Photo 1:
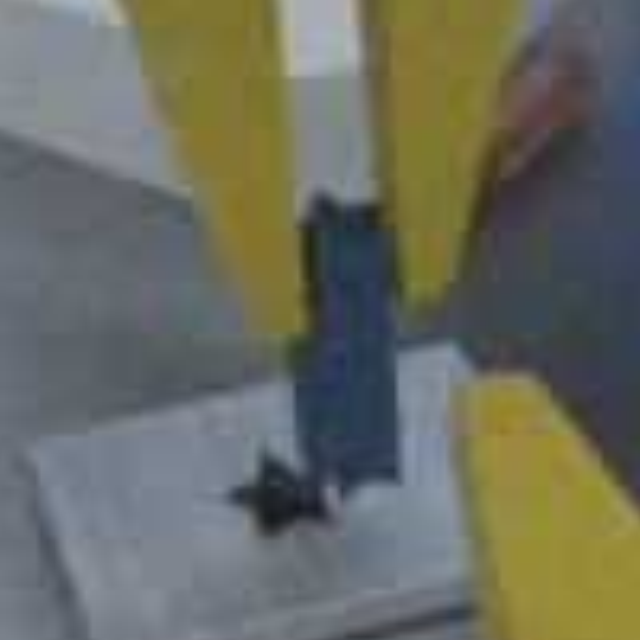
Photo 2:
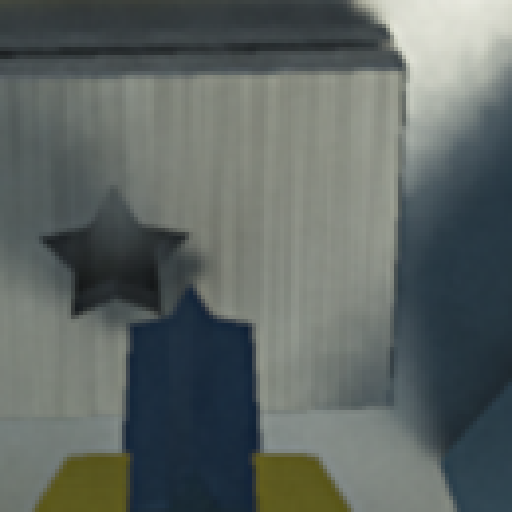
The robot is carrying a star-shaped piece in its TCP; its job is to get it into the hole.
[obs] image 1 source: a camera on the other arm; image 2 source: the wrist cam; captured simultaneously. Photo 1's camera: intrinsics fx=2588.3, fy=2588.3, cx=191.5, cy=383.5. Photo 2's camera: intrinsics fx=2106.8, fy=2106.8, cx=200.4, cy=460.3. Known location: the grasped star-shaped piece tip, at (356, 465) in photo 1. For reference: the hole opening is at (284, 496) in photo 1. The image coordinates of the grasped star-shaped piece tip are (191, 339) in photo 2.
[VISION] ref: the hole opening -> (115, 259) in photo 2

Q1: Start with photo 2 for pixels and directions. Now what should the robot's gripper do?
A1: Swing the star-shaped piece's tail end 4° right, pivoting on its tip. Move the star-shaped piece 6.0 mm left and 5.7 mm towards the camera. Then guide it straight in.
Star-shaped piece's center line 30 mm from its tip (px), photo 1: (337, 256)
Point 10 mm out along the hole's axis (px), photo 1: (283, 430)
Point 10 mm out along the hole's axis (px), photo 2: (119, 303)
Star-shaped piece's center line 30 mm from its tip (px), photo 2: (192, 505)
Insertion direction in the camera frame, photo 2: [-0.07, -0.48, 0.87]
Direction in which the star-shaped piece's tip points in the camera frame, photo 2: [-0.01, -0.49, 0.87]
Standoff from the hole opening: 7.4 mm
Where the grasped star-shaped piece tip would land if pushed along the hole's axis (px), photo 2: (186, 306)
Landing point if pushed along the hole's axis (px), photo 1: (356, 513)

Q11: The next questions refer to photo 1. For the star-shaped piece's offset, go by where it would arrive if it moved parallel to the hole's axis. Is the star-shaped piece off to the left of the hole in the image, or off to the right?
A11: It's off to the right.

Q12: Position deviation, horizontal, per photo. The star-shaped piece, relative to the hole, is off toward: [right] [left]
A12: Right
